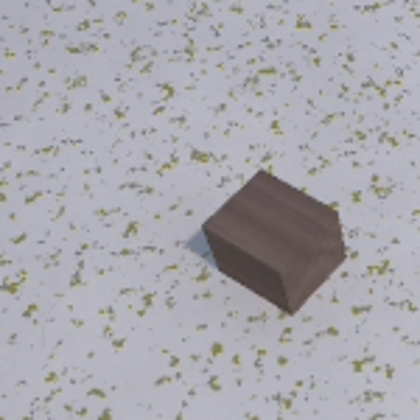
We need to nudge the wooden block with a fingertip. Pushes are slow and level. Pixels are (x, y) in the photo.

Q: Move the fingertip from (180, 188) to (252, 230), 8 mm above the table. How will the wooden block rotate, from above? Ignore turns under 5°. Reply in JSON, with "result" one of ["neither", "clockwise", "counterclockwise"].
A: {"result": "neither"}
